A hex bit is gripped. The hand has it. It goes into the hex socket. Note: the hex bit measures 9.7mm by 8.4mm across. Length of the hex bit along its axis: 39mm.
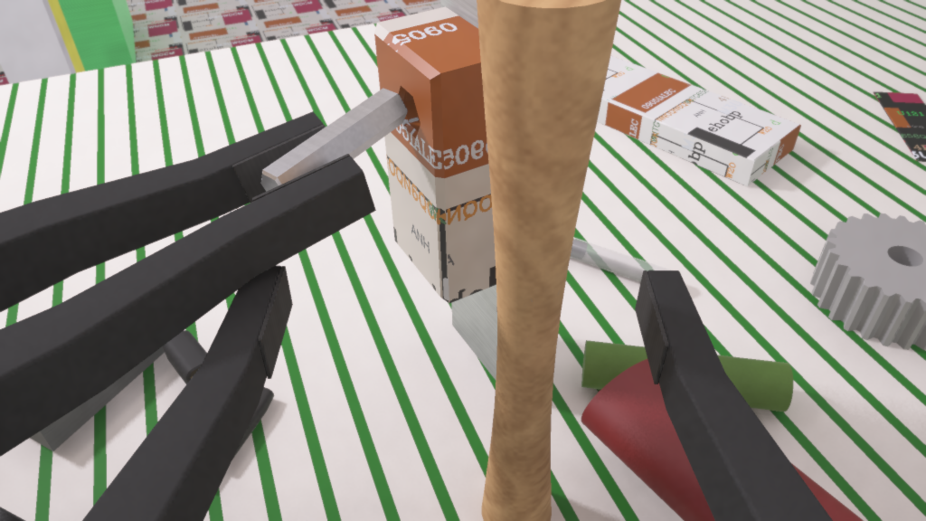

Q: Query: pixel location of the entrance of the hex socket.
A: (408,112)
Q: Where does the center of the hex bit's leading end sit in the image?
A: (394,104)
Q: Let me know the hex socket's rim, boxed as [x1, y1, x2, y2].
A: [399, 91, 417, 132]
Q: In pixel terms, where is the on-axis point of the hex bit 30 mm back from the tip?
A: (304,168)
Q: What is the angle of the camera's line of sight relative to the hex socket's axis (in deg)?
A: 69°
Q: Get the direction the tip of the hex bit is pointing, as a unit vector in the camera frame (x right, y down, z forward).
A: [0.63, -0.59, 0.51]
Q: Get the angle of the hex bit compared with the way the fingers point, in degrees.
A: 21°
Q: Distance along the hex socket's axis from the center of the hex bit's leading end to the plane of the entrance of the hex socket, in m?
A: 0.002 m
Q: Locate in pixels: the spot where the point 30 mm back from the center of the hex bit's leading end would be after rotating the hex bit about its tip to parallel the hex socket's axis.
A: (277,137)
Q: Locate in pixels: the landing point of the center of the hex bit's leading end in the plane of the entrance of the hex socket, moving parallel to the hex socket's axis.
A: (400,103)
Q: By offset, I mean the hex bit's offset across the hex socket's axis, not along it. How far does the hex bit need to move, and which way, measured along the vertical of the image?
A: 3 mm toward the bottom
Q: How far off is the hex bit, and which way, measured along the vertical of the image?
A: 3 mm toward the top
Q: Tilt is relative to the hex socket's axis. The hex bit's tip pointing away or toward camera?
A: away
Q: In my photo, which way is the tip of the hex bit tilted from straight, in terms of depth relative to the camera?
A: Away from the camera
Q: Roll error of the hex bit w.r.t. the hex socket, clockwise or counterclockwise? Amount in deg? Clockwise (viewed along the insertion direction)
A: Clockwise, 1°
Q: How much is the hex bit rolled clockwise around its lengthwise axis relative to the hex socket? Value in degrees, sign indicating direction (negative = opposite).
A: +1
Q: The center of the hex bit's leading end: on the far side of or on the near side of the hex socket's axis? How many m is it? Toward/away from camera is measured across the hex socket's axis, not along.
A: Far side, 0.003 m
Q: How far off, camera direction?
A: 3 mm too far from the camera.
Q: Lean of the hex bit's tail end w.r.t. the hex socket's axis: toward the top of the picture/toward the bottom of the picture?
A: Down
